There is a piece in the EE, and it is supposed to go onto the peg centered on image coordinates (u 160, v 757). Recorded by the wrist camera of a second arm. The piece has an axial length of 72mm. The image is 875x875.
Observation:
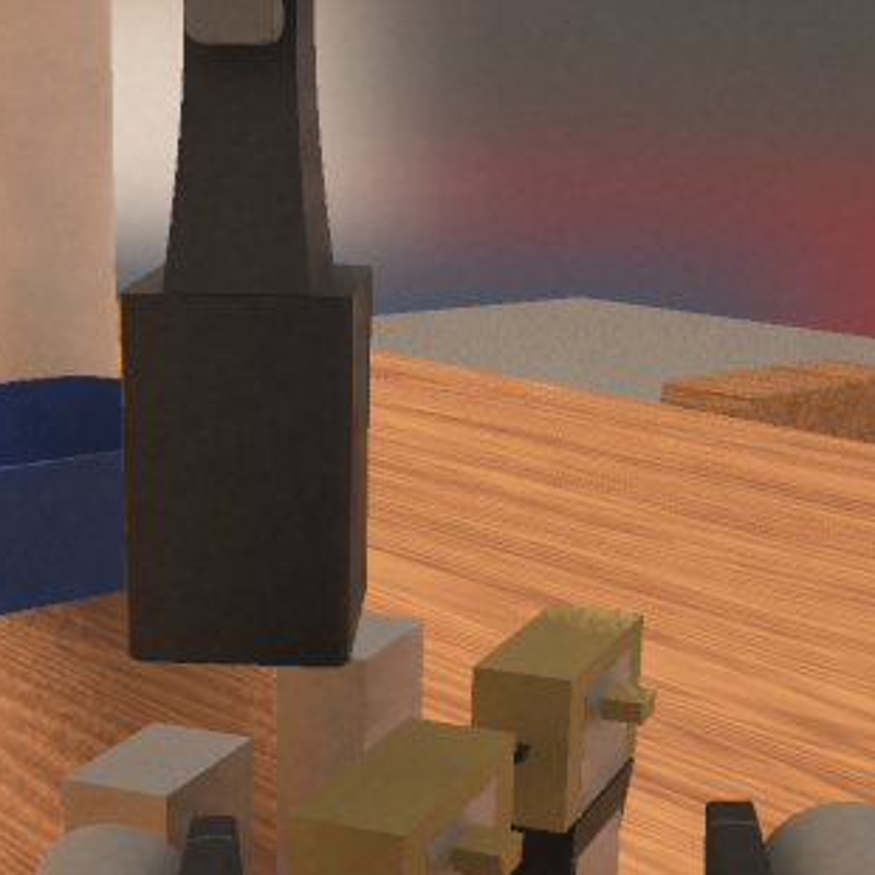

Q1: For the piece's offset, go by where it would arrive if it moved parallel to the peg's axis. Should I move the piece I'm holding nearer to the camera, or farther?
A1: I should move it farther.
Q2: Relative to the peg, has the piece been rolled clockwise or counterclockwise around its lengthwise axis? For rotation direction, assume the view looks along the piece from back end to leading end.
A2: Counterclockwise
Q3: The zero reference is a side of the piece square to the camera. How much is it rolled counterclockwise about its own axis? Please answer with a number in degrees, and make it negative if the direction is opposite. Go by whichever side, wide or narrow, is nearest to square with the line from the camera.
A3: -7
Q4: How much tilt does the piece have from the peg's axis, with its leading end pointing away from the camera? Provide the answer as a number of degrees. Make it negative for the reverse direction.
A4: 0
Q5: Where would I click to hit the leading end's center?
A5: (254, 623)
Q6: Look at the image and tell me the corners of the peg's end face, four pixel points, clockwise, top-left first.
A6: (61, 778), (154, 721), (252, 737), (166, 796)
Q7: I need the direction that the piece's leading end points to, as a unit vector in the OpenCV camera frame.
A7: [-0.01, 0.96, 0.29]
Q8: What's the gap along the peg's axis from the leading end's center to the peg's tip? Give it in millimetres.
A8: 11.2 mm
